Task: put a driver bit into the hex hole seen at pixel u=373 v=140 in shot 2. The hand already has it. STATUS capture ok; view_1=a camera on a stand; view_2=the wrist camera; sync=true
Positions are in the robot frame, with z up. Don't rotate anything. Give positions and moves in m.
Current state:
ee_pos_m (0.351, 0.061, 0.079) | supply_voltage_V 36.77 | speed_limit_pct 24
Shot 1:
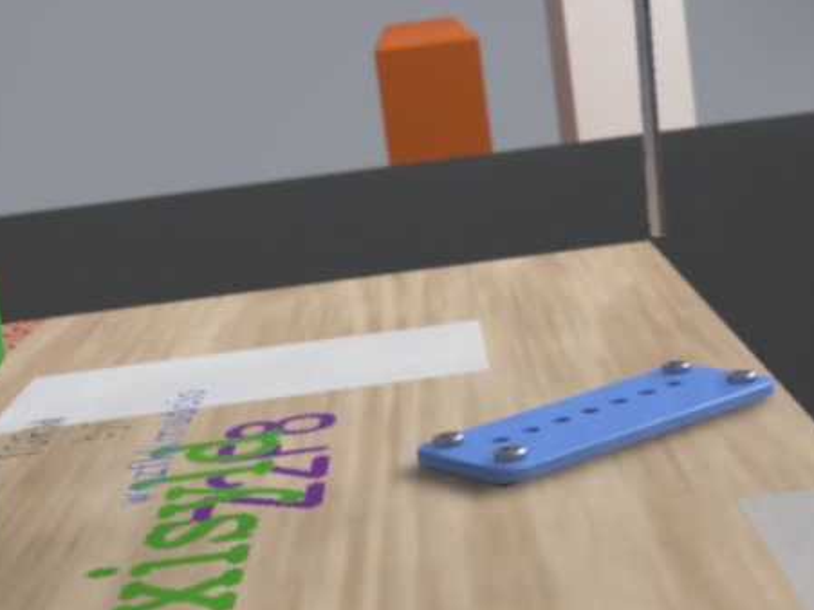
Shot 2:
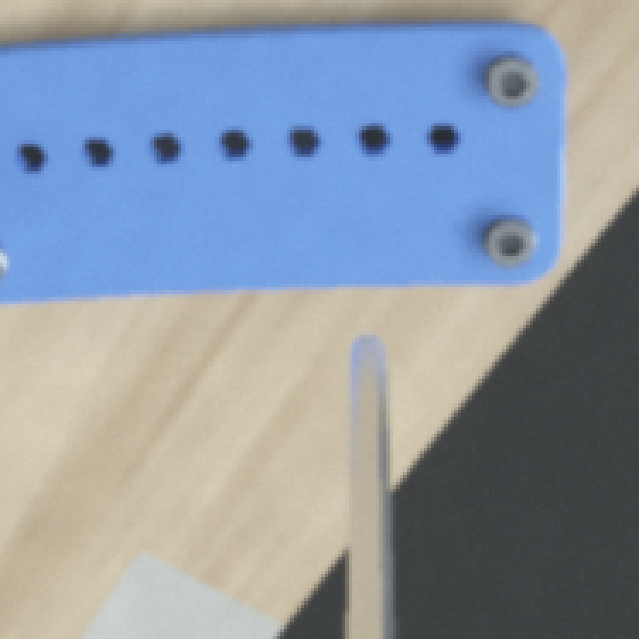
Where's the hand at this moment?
(0.351, 0.061, 0.079)
